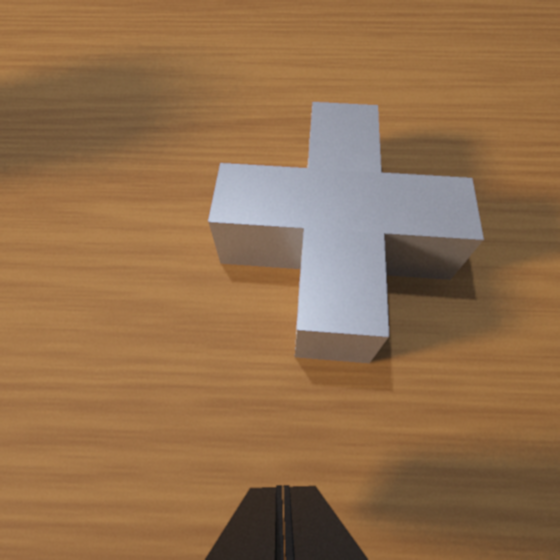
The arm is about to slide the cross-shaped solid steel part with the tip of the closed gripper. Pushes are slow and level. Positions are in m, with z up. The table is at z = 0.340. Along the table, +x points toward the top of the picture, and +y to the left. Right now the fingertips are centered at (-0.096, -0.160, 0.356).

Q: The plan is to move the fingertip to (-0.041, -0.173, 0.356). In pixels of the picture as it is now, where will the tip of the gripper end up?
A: (325, 300)

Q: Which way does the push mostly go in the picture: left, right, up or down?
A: up

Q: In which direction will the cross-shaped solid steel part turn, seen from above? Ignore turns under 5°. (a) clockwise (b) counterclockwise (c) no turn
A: c
